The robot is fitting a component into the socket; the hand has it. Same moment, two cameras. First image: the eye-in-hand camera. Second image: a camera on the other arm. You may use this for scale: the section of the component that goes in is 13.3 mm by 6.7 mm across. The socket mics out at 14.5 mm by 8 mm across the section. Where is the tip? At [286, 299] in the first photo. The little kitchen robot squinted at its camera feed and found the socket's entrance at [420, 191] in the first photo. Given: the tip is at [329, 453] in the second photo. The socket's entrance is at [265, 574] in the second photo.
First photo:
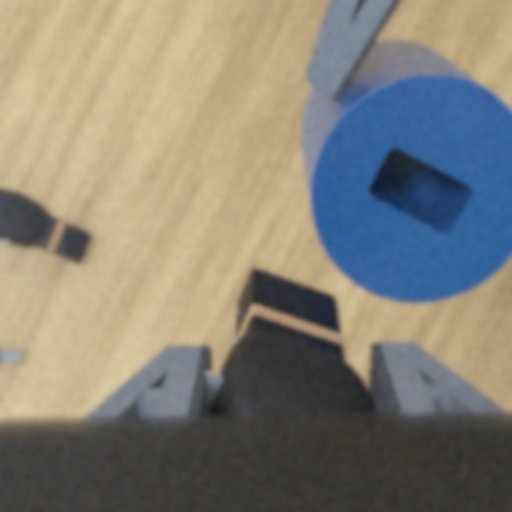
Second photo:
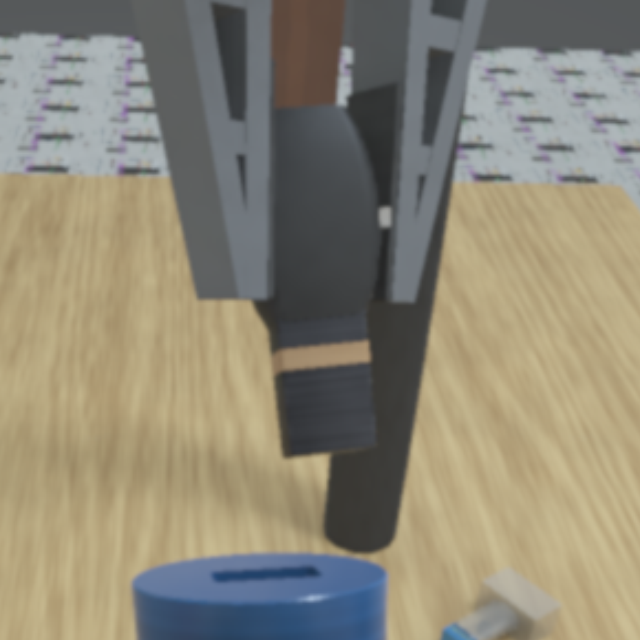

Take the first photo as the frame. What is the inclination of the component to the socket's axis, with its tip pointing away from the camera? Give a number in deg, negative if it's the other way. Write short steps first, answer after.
If it were straight, the component would be seen about 19° from end-on
It's seen about 27° from end-on
Its back end leans 27 - 19 = 8° away from the camera, so its tip points toward the camera
=> -8
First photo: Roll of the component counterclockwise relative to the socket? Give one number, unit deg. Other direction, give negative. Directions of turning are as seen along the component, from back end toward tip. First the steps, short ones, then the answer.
Across its tip, its midline runs from [245, 285] to [326, 314]
Matched to the socket, that would run from [247, 282] to [324, 317]
So it's rolled about 5° counterclockwise
=> +5
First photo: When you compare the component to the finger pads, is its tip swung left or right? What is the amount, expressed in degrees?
0°
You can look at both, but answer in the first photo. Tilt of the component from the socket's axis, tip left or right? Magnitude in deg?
right, 2°
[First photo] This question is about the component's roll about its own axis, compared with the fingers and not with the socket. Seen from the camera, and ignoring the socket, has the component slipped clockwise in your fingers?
Yes
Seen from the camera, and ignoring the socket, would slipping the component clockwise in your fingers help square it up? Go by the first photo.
No
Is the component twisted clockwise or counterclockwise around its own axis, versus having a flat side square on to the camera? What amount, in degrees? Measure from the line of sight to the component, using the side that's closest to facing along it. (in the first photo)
clockwise, 25°
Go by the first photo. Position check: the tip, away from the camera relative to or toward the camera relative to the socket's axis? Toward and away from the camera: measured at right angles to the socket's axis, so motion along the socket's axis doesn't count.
away
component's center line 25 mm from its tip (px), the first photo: [291, 392]
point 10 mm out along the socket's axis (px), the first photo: [429, 207]
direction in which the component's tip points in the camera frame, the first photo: [-0.01, -0.58, 0.81]
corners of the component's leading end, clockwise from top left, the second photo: [283, 459], [293, 456], [375, 446], [362, 450]
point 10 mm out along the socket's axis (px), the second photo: [263, 497]
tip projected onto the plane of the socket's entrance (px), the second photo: [329, 545]
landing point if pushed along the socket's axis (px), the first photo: [285, 271]
